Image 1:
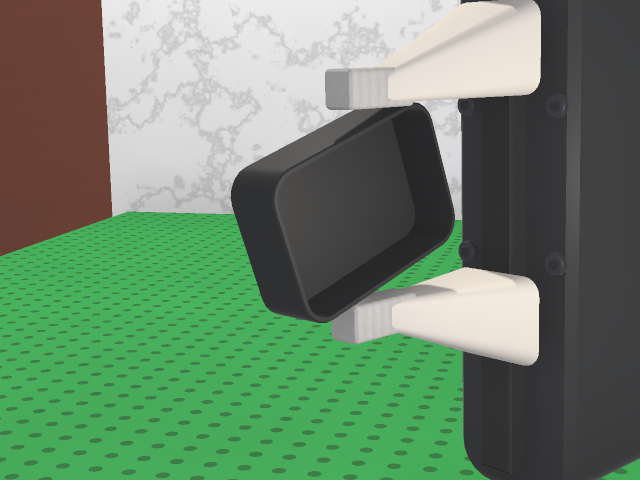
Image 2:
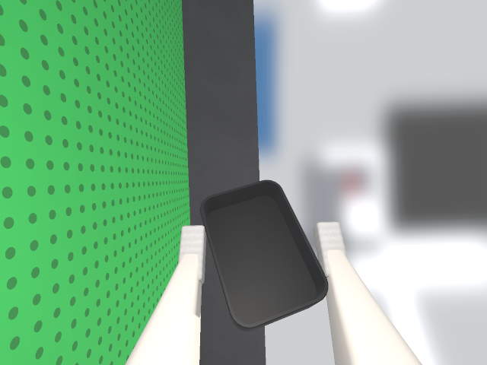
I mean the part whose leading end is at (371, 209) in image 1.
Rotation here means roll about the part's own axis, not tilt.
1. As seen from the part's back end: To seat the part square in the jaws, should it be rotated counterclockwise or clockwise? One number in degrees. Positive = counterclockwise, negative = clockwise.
18
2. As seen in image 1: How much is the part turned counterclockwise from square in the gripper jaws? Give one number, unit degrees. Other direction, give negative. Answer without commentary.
18
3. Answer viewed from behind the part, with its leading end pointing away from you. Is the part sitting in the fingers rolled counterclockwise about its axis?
No
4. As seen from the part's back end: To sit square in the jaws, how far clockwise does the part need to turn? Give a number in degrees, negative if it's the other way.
-18
